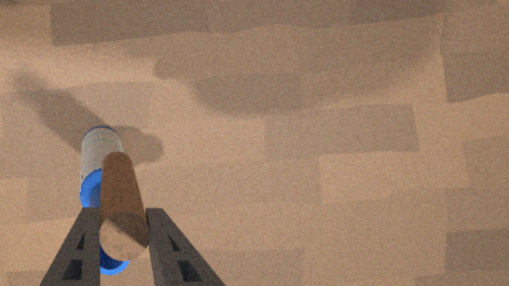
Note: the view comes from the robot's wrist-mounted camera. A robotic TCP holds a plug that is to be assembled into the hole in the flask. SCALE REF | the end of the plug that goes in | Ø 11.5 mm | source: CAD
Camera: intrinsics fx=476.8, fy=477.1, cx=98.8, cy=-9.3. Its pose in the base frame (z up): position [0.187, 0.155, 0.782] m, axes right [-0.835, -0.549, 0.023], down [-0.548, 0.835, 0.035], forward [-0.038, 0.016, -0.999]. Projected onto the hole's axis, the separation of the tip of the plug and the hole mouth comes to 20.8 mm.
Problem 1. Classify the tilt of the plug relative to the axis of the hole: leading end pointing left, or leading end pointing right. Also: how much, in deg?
1° right

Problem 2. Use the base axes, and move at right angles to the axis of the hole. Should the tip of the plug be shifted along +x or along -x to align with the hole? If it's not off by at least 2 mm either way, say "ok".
-x

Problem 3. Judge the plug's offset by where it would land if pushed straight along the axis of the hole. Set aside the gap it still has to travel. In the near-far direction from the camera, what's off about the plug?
It's too near the camera.

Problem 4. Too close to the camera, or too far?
Too close.

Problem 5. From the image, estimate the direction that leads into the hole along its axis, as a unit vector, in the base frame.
[0.00, 0.00, -1.00]

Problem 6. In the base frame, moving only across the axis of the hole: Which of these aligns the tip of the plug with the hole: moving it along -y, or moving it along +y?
+y

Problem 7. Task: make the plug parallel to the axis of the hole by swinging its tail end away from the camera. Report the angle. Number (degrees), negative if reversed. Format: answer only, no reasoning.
2

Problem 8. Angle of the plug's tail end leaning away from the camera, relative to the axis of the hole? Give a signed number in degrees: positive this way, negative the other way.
-2

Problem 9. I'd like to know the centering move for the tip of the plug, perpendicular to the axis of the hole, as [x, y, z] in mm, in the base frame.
[-21.8, 36.0, 0.0]

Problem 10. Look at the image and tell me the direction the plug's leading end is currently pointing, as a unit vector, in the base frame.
[-0.03, 0.01, -1.00]

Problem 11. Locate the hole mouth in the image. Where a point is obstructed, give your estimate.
[109, 254]

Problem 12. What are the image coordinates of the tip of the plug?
[117, 166]

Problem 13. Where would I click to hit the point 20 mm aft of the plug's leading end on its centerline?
[120, 192]

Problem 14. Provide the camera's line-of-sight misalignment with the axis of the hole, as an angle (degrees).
31

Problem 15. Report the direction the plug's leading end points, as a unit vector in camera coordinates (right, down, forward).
[0.00, -0.01, 1.00]

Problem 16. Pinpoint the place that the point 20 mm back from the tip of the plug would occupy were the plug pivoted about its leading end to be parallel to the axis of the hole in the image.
[121, 194]

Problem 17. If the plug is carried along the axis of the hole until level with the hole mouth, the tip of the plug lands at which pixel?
[114, 144]
